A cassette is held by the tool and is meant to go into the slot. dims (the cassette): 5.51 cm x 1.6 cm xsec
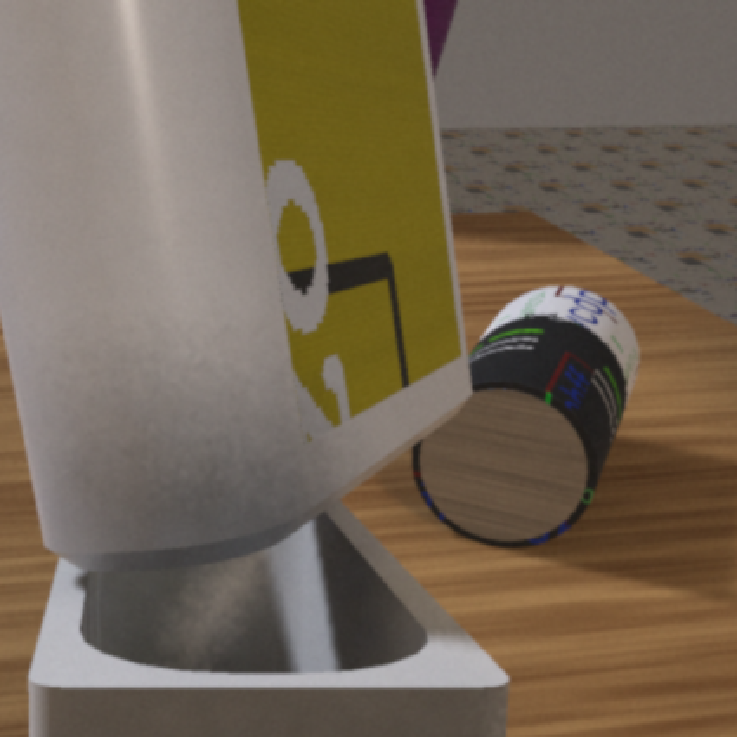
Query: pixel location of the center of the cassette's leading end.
[300, 472]
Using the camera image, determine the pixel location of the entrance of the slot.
[222, 543]
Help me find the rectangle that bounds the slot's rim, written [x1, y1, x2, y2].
[80, 478, 426, 673]
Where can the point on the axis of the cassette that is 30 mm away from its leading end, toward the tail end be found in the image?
[235, 47]
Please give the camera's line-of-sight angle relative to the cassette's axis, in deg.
80.6 degrees
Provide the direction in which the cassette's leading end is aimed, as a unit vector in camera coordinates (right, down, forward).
[0.17, 0.97, 0.18]
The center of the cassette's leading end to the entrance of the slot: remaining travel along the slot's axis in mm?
3.7 mm
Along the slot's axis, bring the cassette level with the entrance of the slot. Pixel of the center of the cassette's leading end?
[299, 521]
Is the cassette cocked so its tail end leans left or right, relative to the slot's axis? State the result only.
left
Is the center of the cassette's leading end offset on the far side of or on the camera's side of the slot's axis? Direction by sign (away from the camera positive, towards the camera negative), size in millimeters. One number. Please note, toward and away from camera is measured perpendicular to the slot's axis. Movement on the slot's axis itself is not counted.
8.7
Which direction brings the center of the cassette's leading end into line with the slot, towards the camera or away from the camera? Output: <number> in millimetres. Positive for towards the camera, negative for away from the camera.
8.7
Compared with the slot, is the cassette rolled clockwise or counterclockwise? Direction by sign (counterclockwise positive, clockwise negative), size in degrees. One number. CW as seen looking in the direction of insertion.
-27.3
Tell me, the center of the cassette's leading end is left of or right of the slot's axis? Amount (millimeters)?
right, 5.3 mm
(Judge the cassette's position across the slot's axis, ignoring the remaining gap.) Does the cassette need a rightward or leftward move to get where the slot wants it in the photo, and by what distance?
Leftward, 5.3 mm
